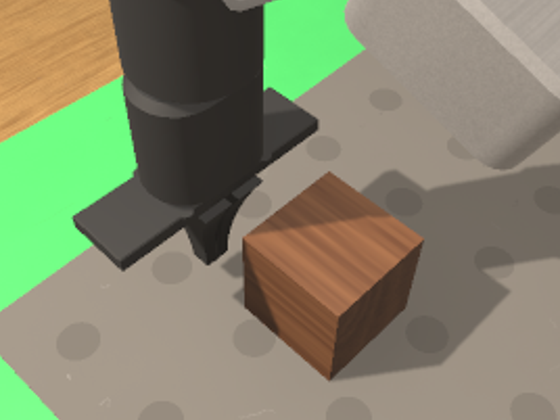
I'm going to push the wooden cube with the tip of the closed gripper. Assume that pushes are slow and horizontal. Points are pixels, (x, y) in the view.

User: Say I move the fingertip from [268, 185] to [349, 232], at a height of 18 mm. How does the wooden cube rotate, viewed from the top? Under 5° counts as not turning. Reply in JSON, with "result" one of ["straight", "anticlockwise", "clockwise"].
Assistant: {"result": "clockwise"}
